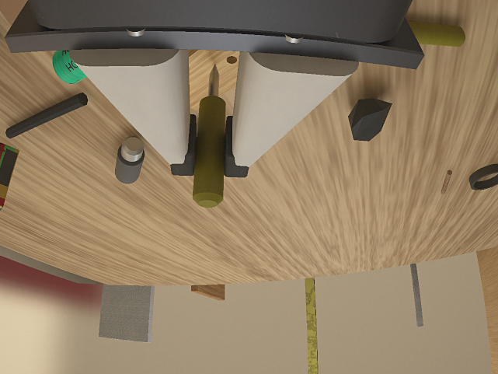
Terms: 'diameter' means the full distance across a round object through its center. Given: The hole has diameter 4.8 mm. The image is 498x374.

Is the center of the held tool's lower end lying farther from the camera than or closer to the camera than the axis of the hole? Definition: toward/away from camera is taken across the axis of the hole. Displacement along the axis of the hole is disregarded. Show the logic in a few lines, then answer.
Tip at (215, 64), hole at (231, 59)
Gap along the axis ≈ 0.2 mm
Pushed straight in, it lands at (215, 64)
Its miss has a component of 5.3 px farther from the camera
Scale that way ≈ 1.57 px/mm
Offset = 5.3 / 1.57 = 3.4 mm
Answer: farther

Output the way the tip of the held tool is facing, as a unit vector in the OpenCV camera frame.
[0.01, -0.86, 0.50]

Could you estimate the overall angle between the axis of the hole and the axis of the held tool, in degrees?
0 degrees
